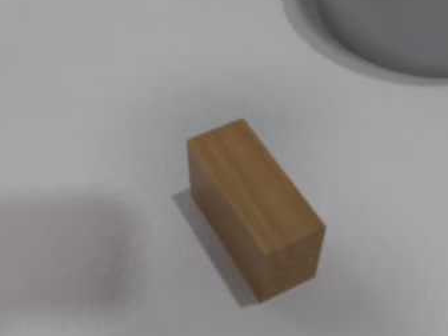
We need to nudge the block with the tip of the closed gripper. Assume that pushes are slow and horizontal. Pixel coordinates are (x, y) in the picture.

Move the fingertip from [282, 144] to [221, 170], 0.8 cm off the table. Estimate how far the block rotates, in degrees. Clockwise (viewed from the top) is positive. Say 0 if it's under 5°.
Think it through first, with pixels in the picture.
In the picture, it goes mostly left.
The center of mass is at [251, 209]. Projected to the push's height, it's at [251, 221].
The push's line passes above the center of mass.
Pushing left, above the center of mass, turns it counterclockwise.
Answer: -38
